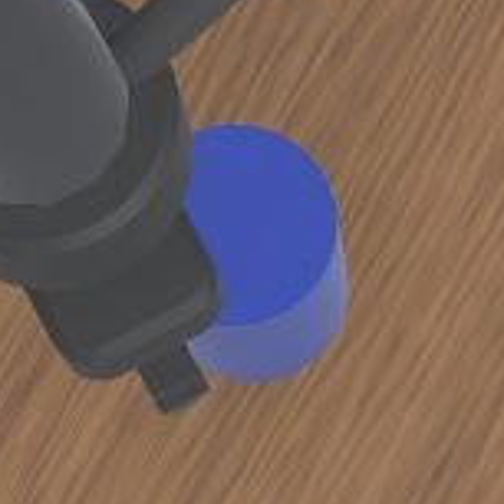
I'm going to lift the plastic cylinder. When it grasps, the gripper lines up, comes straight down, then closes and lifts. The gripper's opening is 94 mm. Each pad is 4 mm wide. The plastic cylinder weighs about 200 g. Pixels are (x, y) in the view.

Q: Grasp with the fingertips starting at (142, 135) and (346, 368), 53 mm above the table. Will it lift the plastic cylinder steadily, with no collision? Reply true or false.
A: true
